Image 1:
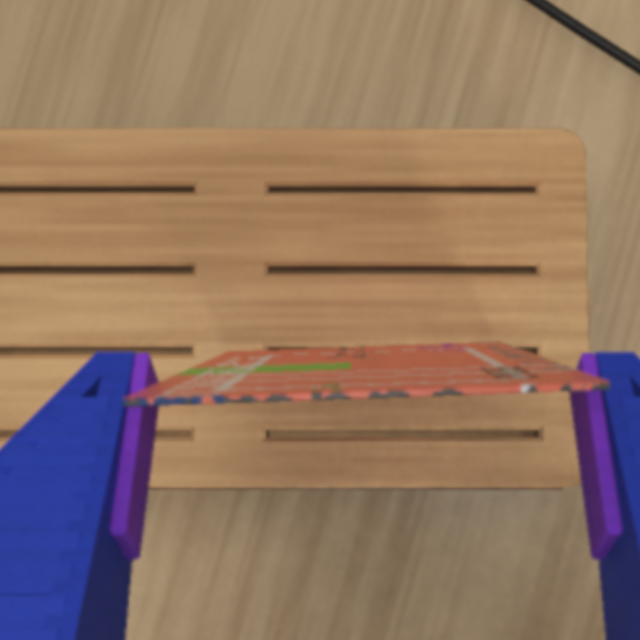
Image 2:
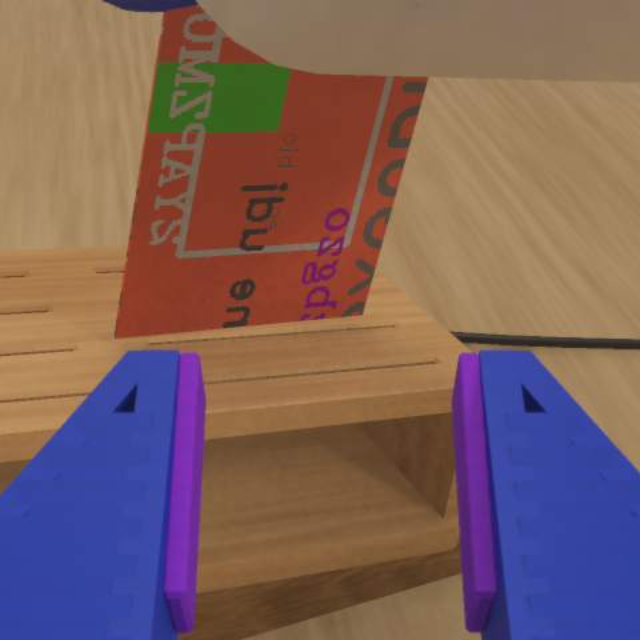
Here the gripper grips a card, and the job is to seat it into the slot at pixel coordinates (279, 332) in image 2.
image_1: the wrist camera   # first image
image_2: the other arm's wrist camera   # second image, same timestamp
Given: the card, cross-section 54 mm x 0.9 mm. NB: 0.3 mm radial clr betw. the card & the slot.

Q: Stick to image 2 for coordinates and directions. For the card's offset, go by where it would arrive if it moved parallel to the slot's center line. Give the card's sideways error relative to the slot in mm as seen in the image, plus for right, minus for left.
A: -7.0 mm
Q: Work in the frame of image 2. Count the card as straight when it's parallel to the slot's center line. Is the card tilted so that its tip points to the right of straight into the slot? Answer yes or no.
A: no
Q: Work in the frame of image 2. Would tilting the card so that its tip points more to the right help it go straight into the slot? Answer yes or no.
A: yes
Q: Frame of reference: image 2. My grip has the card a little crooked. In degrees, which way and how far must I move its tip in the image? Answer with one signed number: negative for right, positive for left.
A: -4°
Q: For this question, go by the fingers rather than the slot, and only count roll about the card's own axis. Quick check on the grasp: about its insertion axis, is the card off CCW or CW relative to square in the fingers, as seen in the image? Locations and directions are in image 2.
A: CCW
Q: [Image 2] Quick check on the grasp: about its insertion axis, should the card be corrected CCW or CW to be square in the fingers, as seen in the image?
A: CW
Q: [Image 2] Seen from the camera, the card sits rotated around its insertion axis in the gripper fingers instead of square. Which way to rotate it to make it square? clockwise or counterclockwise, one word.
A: clockwise
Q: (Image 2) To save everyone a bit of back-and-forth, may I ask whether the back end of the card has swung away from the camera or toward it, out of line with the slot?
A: Toward
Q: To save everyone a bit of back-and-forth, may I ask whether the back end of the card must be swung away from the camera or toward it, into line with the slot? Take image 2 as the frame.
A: Away
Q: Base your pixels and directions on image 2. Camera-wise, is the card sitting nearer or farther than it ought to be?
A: nearer
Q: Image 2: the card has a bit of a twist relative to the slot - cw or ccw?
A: ccw
